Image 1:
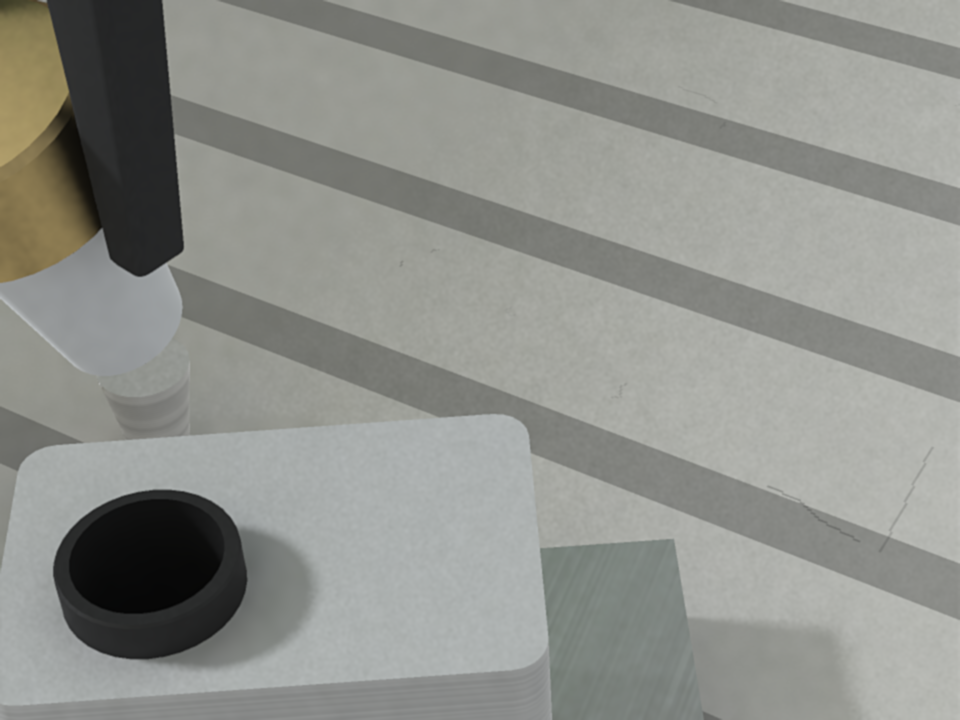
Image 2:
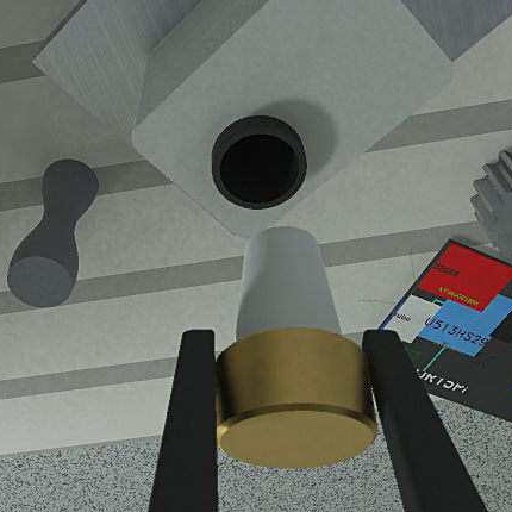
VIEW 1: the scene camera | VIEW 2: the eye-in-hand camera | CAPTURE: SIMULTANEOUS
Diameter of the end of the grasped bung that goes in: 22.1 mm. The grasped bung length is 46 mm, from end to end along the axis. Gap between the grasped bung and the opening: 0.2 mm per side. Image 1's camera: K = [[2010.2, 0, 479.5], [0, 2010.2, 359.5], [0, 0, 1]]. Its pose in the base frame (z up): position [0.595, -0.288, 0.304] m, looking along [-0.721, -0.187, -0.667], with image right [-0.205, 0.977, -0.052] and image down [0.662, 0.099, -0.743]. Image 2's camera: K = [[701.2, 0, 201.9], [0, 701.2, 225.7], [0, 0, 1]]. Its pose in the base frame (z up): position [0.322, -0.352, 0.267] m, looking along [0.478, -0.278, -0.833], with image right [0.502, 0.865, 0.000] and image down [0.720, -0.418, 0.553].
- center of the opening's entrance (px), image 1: (146, 554)
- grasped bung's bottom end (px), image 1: (121, 321)
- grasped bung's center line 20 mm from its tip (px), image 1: (55, 230)
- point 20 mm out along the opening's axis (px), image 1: (123, 456)
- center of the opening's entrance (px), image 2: (259, 169)
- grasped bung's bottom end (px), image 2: (281, 248)
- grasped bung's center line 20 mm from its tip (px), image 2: (287, 324)
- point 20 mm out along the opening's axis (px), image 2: (264, 207)
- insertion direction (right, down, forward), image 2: [0.00, -0.55, 0.83]
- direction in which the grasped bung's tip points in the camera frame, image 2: [0.01, -0.78, 0.62]
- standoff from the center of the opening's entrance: 43.5 mm
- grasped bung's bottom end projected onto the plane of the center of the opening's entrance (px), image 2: (267, 159)
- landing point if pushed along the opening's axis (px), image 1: (173, 548)
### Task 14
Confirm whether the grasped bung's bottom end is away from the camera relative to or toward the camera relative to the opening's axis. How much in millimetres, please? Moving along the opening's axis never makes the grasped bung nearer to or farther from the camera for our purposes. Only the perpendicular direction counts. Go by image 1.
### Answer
0.0 mm
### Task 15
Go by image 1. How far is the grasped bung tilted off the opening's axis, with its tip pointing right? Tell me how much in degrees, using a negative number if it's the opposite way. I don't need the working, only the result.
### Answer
16
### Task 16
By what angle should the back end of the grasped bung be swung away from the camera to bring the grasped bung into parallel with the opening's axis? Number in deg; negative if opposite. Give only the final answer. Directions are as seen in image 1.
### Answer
9
